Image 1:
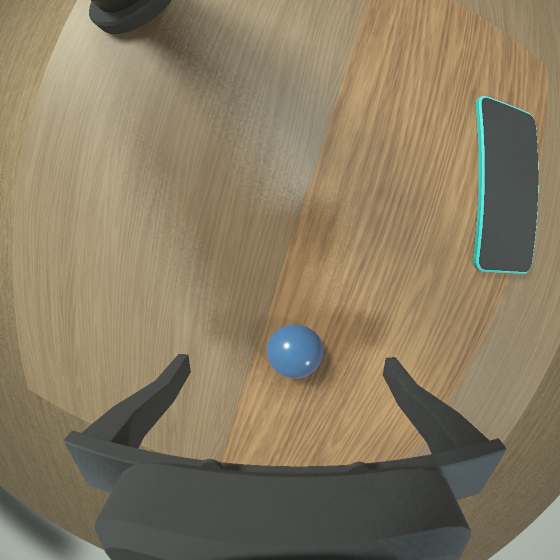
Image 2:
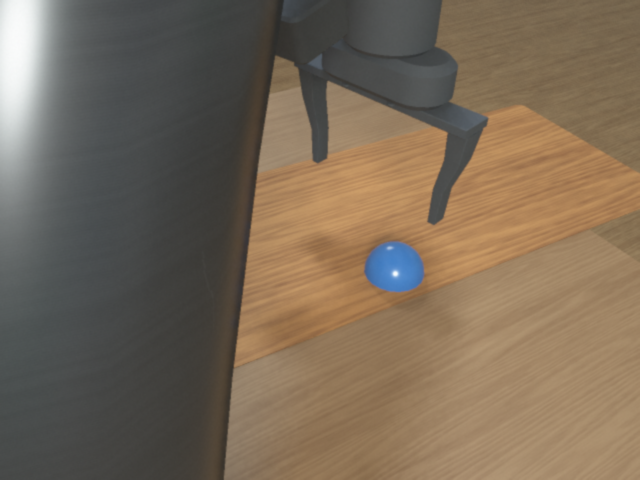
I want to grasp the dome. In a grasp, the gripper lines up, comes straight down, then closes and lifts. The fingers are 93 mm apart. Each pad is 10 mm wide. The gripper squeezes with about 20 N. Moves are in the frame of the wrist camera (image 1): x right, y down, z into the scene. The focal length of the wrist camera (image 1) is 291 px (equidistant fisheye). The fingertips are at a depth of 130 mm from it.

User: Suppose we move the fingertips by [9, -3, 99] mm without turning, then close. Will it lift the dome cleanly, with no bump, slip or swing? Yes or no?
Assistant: No

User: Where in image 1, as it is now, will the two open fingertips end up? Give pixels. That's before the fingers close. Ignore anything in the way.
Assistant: [237, 326] and [352, 327]
